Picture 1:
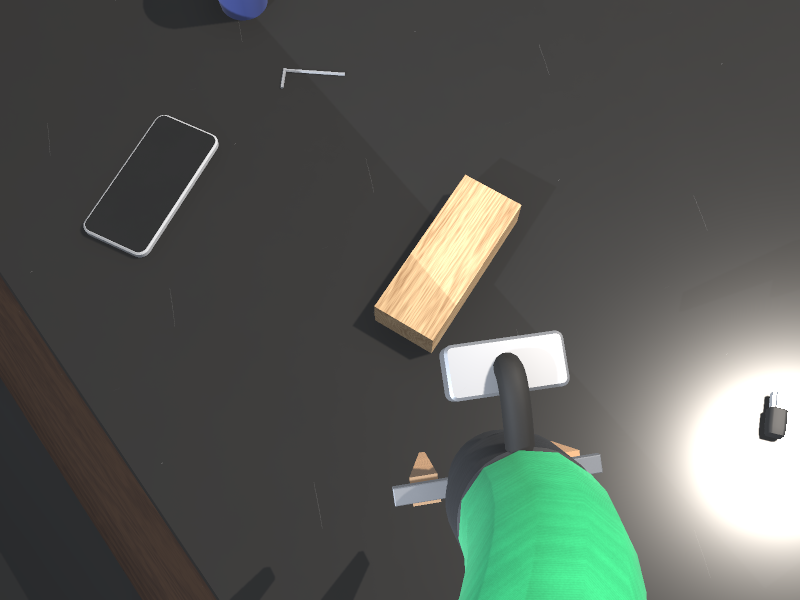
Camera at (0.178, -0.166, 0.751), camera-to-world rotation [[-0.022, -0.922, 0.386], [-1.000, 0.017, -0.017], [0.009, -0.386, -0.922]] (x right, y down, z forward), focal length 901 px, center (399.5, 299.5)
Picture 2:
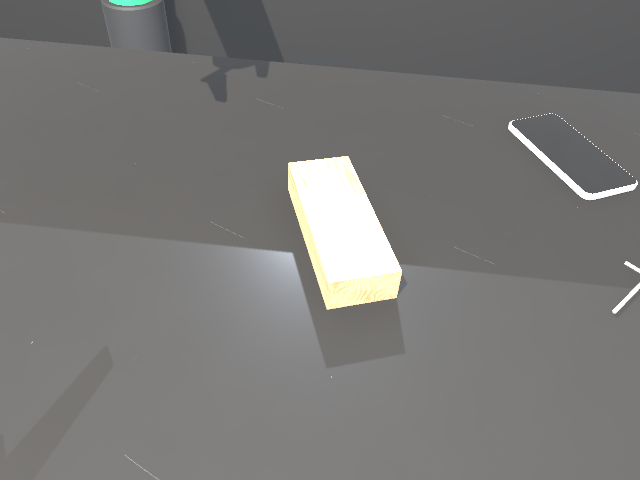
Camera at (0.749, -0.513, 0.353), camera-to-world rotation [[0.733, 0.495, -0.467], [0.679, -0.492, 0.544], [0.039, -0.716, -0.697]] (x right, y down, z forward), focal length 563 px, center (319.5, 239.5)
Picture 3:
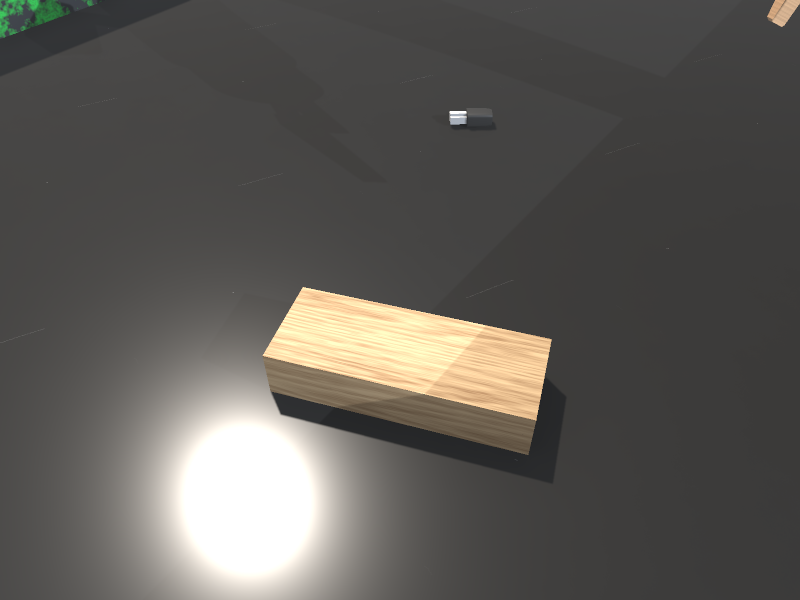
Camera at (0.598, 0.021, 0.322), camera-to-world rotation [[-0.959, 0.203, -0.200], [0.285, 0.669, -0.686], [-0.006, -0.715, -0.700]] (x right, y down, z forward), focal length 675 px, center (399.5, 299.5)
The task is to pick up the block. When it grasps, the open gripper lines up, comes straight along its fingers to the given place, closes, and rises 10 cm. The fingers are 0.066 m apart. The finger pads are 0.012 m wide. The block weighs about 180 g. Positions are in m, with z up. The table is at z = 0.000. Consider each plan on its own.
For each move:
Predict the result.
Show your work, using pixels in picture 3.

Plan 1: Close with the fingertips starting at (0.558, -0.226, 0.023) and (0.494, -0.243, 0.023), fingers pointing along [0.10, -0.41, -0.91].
Open fingertips: (347, 369) and (443, 326)
Their height above the table: 0.023 m
Way in: a finger hits the block at (452, 325).
Answer: A finger hits the block on the way in.

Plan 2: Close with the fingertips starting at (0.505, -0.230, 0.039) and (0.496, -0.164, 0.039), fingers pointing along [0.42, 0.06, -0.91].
Open fingertips: (433, 326) and (491, 412)
Their height above the table: 0.039 m
Way in: clear.
Between the pads: nothing. They close 0.005 m short of it.
Answer: The fingers miss it, and close on air.

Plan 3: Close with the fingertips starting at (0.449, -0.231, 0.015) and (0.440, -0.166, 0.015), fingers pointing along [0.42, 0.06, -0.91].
Open fingertips: (517, 332) and (580, 412)
Their height above the table: 0.015 m
Way in: clear.
The fingers overlap it by 0.018 m from their tips.
They meet a corner or a slope.
That's too steep for friction to hold.
Answer: It slips out as the fingers close.

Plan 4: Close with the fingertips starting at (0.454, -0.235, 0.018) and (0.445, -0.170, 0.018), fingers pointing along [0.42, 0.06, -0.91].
Open fingertips: (508, 326) and (570, 405)
Their height above the table: 0.018 m
Way in: clear.
The fingers overlap it by 0.016 m from their tips.
They meet a corner or a slope.
That's too steep for friction to hold.
Answer: It slips out as the fingers close.

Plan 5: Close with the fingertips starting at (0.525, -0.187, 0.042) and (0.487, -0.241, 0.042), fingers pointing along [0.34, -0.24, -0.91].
Open fingertips: (423, 387) and (456, 303)
Their height above the table: 0.042 m
Way in: clear.
Between the pads: nothing. They close 0.008 m short of it.
Answer: The fingers miss it, and close on air.

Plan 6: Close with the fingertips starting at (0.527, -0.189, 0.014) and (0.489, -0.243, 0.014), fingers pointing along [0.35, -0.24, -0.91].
Open fingertips: (418, 416) and (449, 333)
Their height above the table: 0.014 m
Way in: clear.
The fingers overlap it by 0.023 m from their tips.
Width at the pads: 0.059 m
Once gripped, the pads press on it head-on.
Weight: about 180 g
Center of mass: (408, 365)
The pads can hold that.
Answer: It's held firmly, and lifts cleanly.

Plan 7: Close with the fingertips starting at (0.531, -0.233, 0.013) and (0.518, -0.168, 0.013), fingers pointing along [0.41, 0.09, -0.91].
Open fingertips: (388, 361) and (446, 444)
Their height above the table: 0.013 m
Way in: a finger hits the block at (408, 332).
Answer: A finger hits the block on the way in.

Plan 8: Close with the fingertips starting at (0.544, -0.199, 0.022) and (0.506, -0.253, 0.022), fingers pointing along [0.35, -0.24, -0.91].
Open fingertips: (383, 400) and (419, 318)
Their height above the table: 0.022 m
Way in: clear.
The fingers overlap it by 0.014 m from their tips.
Width at the pads: 0.059 m
Once gripped, the pads press on it head-on.
Weight: about 180 g
Center of mass: (408, 365)
The pads can hold that.
Answer: It's held firmly, and lifts cleanly.
